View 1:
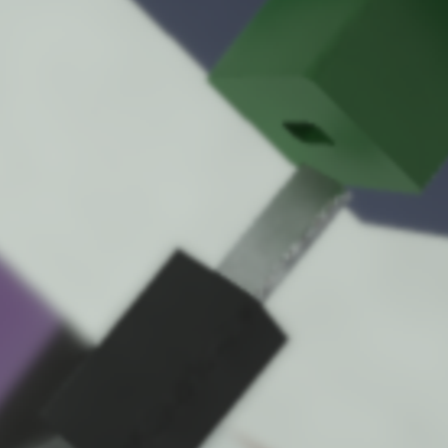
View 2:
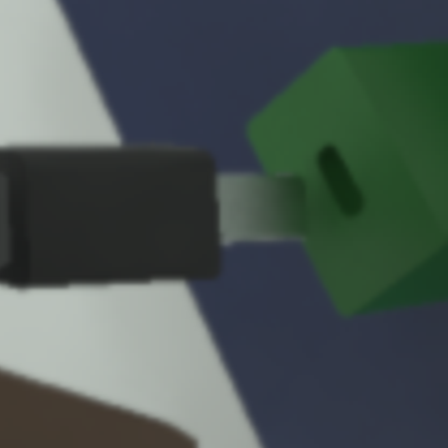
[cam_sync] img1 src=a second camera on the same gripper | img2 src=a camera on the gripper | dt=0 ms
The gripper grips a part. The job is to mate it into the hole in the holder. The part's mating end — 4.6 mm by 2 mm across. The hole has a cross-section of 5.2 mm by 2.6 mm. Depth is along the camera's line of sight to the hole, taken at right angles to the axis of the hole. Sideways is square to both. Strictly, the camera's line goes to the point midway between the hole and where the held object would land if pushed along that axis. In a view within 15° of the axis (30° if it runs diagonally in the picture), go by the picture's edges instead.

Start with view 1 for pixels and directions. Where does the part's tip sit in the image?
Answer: (326, 179)
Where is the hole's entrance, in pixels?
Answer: (307, 133)
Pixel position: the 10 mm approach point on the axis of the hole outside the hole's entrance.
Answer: (226, 238)
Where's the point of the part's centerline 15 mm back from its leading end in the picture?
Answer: (199, 334)
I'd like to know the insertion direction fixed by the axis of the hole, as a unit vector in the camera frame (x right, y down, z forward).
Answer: [0.62, -0.78, 0.09]
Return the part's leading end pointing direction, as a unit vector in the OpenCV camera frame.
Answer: [0.64, -0.77, 0.03]
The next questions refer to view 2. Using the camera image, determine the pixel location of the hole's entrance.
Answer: (339, 180)
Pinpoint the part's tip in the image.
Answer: (297, 205)
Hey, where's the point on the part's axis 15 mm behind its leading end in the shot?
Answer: (137, 211)
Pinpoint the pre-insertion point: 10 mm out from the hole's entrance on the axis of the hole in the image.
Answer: (238, 192)
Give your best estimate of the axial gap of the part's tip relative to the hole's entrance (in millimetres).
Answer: 1.5
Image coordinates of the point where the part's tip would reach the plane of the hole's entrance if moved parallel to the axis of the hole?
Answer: (312, 204)
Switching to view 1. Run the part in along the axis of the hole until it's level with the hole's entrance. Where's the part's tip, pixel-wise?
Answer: (339, 163)
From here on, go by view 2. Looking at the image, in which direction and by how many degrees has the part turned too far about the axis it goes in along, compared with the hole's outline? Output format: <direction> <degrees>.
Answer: clockwise 31
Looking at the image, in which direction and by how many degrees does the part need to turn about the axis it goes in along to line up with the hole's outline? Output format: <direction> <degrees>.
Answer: counterclockwise 31
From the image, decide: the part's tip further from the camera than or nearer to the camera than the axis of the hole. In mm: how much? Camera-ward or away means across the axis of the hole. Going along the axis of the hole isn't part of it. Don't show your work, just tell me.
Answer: 3.2 mm further
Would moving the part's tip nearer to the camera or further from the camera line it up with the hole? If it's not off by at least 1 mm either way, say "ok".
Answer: Nearer
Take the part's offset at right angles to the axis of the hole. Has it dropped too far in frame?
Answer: Yes
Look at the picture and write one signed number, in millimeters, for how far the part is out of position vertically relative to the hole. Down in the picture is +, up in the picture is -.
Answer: +1.4 mm
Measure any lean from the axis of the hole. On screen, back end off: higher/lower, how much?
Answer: Higher, 4°
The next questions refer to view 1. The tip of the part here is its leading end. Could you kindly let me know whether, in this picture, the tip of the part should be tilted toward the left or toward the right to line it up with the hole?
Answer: The tip should be tilted toward the left.
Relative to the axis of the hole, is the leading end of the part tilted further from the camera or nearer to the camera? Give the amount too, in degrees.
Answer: 4 degrees nearer
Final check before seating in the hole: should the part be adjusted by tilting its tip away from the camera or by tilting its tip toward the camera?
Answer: It should be adjusted by tilting its tip 4° away from the camera.
